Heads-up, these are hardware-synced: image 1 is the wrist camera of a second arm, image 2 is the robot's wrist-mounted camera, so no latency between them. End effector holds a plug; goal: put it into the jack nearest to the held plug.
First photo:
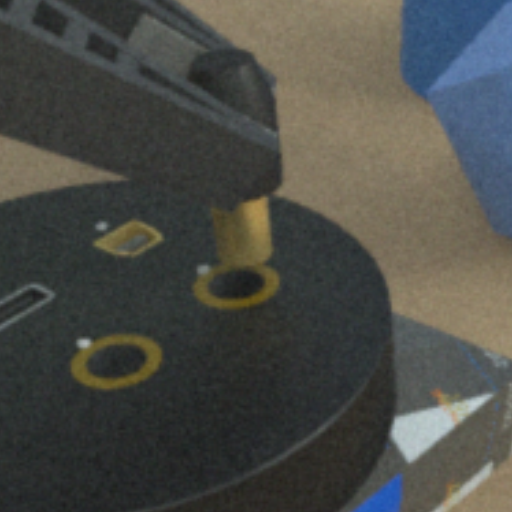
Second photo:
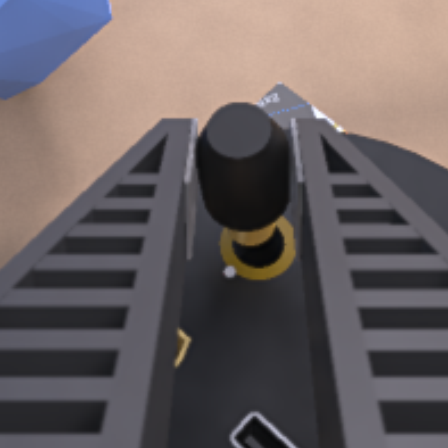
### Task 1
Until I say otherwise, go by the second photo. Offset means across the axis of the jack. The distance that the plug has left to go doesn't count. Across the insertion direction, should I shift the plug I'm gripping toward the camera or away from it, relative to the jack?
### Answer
I should shift it toward the camera.
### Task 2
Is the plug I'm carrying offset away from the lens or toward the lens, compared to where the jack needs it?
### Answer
It's offset away from the lens.
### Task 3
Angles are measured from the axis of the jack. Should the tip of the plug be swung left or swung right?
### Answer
It should be swung left.
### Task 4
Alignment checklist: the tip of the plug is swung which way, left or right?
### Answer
right
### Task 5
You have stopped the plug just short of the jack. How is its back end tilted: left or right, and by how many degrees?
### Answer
Left, 3°
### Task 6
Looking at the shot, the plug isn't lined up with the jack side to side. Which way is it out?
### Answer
Left
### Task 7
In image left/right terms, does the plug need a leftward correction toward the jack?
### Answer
No
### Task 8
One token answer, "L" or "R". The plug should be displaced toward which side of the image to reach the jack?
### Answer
R
